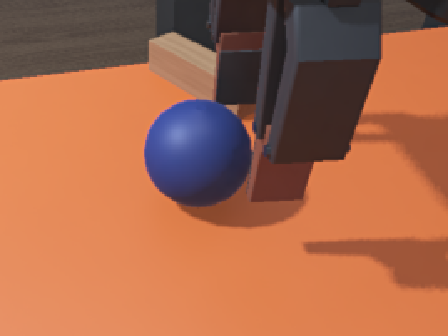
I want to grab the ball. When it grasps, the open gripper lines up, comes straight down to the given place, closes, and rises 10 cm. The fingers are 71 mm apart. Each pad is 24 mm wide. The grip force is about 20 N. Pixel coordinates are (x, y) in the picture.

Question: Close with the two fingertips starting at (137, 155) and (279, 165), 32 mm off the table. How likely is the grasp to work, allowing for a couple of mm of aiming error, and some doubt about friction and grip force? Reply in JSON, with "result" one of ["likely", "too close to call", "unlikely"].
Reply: {"result": "likely"}
